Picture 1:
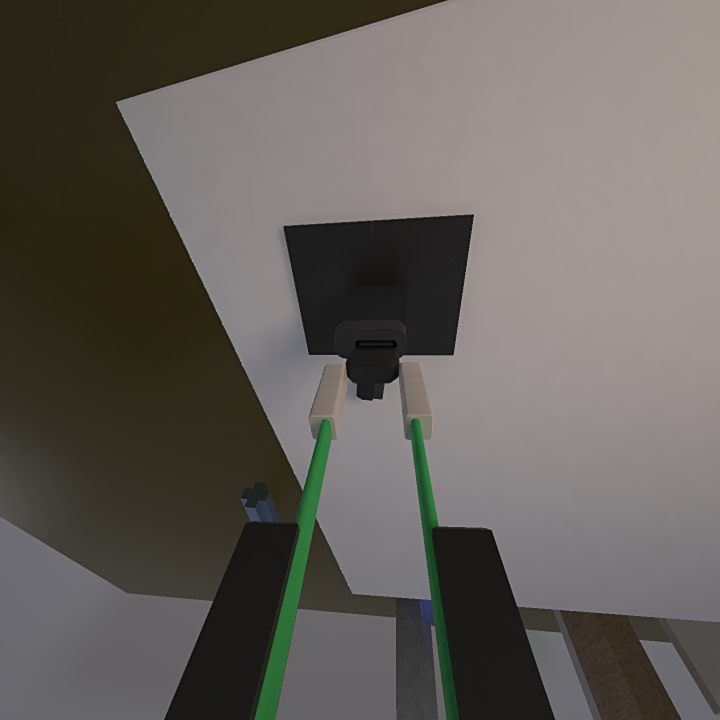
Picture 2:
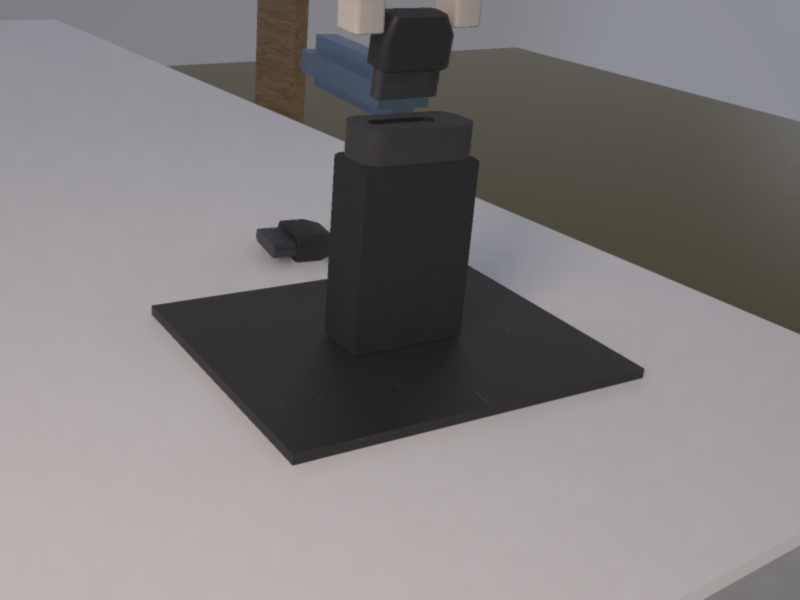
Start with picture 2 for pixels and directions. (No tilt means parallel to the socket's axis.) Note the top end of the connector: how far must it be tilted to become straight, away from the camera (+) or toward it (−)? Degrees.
8°
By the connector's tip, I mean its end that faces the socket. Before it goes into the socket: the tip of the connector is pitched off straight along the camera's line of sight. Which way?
Away from the lens
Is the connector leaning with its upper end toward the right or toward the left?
Its upper end is leaning toward the right.
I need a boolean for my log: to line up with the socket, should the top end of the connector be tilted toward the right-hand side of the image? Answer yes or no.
no
